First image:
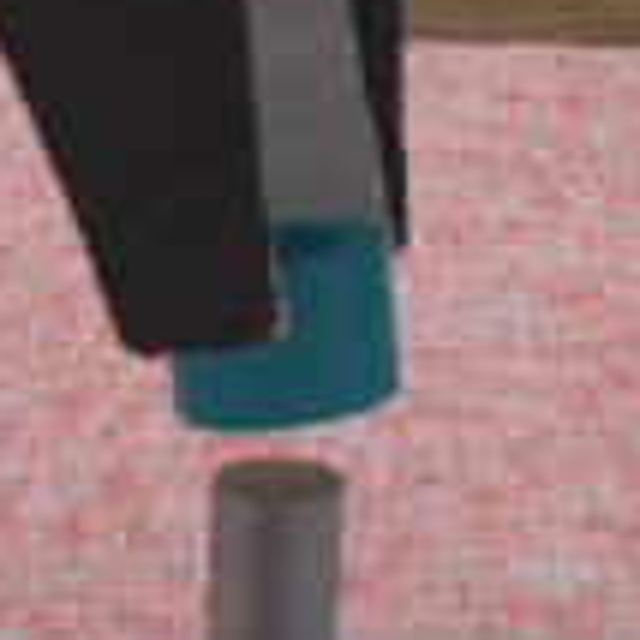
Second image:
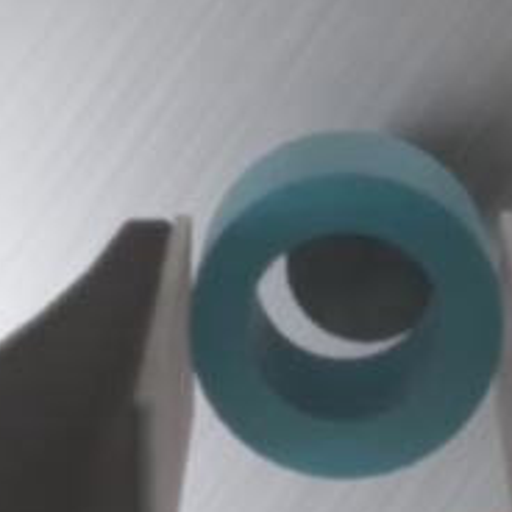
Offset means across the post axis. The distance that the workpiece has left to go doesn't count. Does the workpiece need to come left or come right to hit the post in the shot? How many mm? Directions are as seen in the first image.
Left, 1 mm
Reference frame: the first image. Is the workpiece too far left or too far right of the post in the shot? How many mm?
Right, 1 mm
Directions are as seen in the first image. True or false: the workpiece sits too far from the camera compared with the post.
True
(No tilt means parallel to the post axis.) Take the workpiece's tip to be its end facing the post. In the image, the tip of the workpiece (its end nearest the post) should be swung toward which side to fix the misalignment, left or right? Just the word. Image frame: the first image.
left
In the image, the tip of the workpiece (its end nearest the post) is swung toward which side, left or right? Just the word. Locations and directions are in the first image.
right
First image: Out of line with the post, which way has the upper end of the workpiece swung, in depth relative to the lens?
Away from the lens
